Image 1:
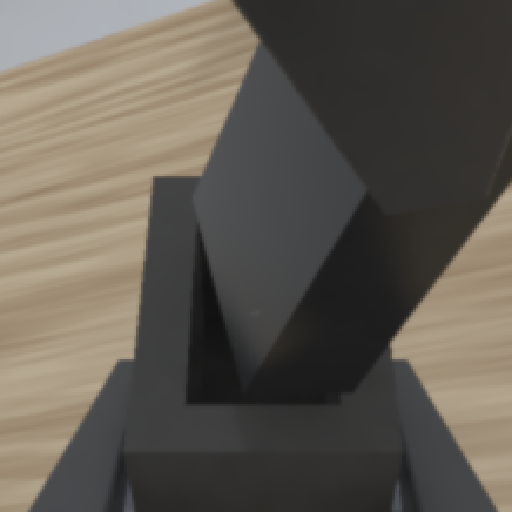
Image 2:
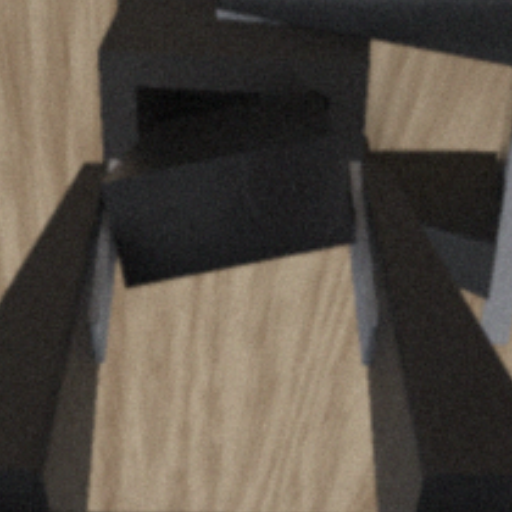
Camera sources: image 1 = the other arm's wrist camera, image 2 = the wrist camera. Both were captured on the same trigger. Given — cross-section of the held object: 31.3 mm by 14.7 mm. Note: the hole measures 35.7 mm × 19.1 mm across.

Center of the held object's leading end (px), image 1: (269, 291)
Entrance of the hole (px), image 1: (263, 298)
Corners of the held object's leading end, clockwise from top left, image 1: (192, 197), (290, 205), (353, 393), (243, 393)
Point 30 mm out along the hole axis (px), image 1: (263, 114)
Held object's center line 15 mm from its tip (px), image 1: (314, 211)
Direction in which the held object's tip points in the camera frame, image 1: [-0.35, 0.59, 0.73]
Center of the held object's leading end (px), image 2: (244, 145)
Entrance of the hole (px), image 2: (231, 136)
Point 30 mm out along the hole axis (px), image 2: (214, 226)
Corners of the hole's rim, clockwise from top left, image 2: (135, 86), (329, 96), (323, 185), (138, 175)
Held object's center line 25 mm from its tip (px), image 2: (238, 170)
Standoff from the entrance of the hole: 4 mm
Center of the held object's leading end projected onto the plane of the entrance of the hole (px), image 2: (246, 134)
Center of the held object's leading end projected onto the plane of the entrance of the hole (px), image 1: (269, 313)

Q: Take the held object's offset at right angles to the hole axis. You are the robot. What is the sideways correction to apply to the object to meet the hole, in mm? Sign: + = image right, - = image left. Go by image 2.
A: -3 mm

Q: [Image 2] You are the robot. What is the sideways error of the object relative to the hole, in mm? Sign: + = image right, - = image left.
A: +3 mm

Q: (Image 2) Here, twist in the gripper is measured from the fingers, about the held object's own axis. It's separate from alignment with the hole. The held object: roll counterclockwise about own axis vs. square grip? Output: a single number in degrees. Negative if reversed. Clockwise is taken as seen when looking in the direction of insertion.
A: 12.7

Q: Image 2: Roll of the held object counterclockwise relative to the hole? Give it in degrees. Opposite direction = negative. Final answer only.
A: 14.6

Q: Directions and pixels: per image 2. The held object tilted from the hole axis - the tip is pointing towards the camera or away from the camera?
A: Away

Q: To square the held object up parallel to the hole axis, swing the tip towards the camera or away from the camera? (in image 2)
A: Towards

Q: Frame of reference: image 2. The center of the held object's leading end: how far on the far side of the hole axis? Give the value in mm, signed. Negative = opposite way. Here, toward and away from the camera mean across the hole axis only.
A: -1

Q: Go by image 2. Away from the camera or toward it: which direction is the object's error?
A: Toward the camera.
